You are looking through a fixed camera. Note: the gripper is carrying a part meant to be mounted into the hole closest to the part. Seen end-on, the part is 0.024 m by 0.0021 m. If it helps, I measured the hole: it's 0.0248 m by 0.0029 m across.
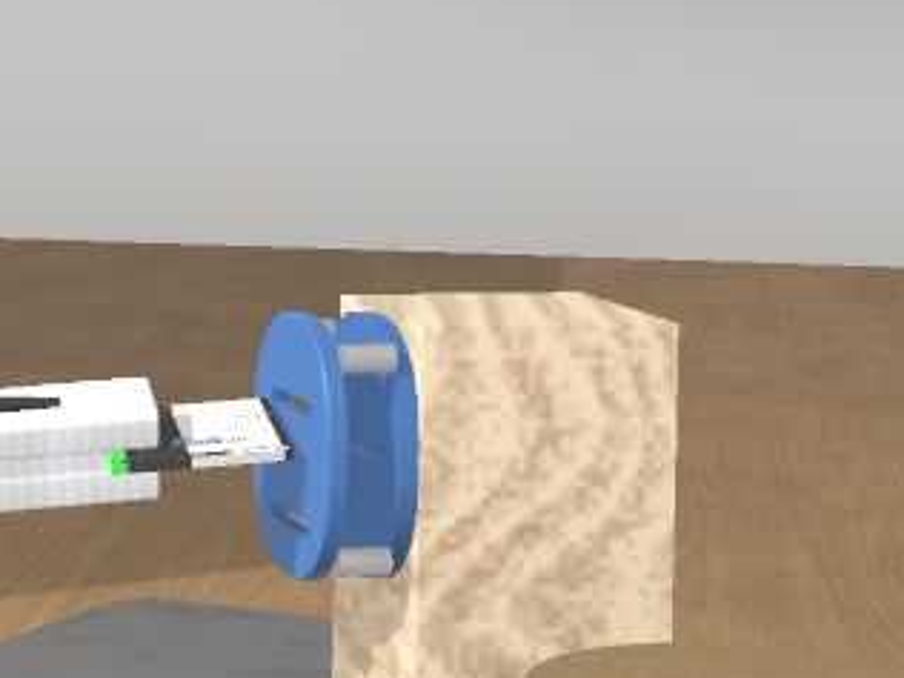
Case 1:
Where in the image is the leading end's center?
(280, 428)
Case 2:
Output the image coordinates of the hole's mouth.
(290, 404)
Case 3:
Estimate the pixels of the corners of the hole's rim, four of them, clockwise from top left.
(271, 386), (311, 406), (310, 423), (271, 402)
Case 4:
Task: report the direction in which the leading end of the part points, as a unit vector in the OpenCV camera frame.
[0.98, -0.06, 0.16]
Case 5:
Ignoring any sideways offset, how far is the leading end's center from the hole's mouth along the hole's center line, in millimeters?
1.7 mm
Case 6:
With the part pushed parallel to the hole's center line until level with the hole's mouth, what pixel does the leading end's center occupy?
(290, 427)
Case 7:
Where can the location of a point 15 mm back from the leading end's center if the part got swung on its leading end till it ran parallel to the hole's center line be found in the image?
(198, 429)
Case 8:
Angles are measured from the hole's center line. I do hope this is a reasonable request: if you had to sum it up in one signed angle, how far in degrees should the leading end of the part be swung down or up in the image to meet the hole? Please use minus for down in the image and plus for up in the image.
-3.6°
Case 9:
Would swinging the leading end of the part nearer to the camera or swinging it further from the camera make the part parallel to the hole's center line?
Further
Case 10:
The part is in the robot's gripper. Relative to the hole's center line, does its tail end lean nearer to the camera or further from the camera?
Further
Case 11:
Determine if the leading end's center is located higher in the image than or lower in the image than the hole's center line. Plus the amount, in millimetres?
4.1 mm lower
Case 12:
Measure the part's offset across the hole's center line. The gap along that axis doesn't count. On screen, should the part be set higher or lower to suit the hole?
higher
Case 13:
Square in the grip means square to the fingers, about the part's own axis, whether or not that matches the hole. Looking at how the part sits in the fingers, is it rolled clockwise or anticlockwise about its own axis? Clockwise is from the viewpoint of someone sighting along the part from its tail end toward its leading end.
Anticlockwise
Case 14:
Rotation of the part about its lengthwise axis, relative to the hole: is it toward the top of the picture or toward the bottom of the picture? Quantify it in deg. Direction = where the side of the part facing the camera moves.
13.0 degrees down
